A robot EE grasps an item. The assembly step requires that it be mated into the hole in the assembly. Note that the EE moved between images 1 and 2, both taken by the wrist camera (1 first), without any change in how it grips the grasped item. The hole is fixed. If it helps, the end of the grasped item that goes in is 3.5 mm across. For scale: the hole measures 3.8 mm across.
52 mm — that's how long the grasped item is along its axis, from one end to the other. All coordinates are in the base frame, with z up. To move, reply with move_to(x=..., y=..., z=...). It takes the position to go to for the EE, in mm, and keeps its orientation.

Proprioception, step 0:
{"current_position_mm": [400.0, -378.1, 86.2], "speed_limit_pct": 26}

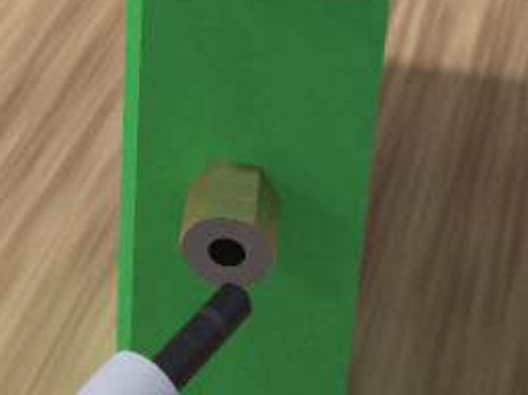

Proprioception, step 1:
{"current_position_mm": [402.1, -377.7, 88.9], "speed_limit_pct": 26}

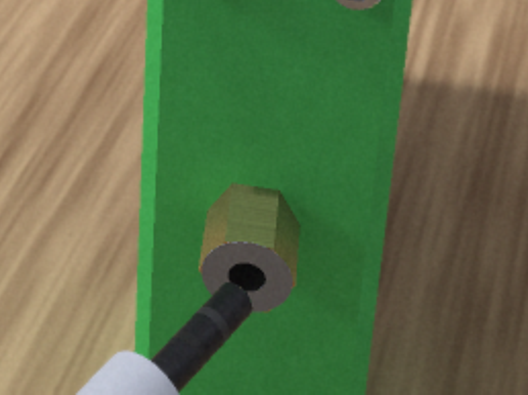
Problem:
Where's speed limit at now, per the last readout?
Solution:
26%
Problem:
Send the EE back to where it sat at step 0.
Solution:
move_to(x=400.0, y=-378.1, z=86.2)
